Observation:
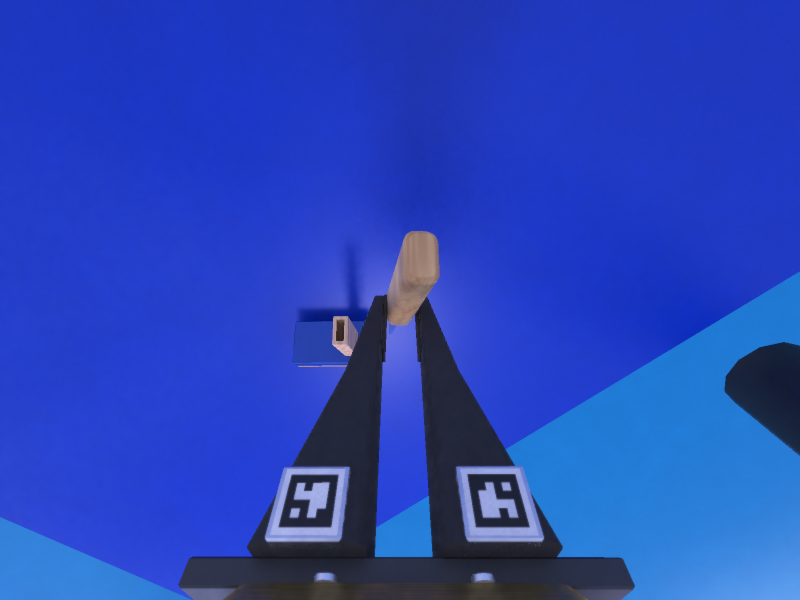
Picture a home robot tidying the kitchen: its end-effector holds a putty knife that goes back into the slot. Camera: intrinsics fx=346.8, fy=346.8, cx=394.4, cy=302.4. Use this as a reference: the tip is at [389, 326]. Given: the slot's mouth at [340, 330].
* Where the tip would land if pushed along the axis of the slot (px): [389, 327]

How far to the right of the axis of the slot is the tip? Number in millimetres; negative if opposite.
34
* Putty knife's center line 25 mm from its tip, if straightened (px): [388, 317]

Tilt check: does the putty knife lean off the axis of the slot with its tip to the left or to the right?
Left

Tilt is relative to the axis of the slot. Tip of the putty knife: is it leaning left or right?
Left.
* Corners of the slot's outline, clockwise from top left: [336, 319], [344, 319], [343, 341], [335, 341]
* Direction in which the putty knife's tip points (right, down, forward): [-0.12, 0.29, 0.95]

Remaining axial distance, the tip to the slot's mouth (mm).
Hard to tell at this size: about 0 to 17 mm. A closer look would settle it.
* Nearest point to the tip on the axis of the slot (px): [339, 328]
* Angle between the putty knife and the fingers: 53.5°

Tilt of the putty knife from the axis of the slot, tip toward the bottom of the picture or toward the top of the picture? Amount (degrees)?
0.7° down

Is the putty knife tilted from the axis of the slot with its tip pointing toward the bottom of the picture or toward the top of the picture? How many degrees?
0.7° down
